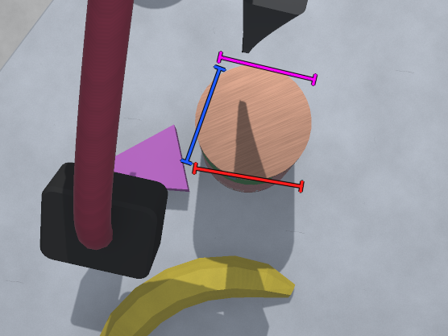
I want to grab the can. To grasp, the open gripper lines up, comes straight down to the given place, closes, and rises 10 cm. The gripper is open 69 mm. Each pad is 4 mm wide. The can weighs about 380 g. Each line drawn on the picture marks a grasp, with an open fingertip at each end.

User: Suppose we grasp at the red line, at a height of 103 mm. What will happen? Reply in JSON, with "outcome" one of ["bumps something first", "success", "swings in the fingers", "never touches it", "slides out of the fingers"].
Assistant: {"outcome": "slides out of the fingers"}
